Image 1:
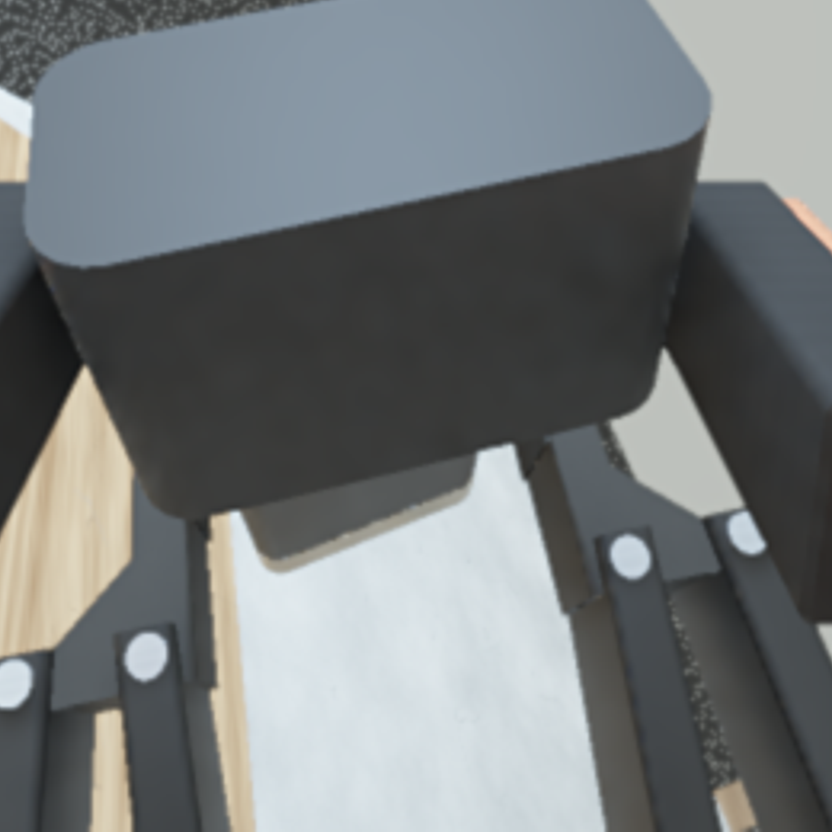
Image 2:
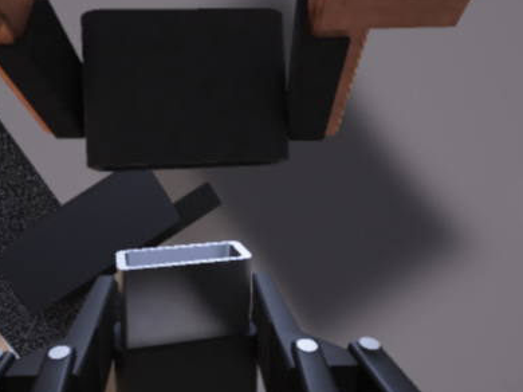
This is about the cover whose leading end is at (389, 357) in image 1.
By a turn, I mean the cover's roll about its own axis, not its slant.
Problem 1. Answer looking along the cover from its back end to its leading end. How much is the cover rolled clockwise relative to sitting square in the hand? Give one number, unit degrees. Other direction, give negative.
-12
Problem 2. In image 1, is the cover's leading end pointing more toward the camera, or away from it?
Away
